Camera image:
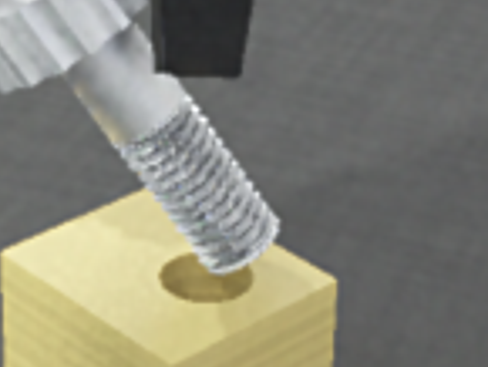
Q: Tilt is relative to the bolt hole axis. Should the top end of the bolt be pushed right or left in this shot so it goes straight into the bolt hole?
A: Right.

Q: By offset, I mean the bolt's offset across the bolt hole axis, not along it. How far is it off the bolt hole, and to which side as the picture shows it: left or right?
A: 4.9 mm to the right

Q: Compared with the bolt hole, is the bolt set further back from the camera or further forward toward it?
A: Further back

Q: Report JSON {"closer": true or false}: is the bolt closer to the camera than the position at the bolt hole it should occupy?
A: {"closer": false}
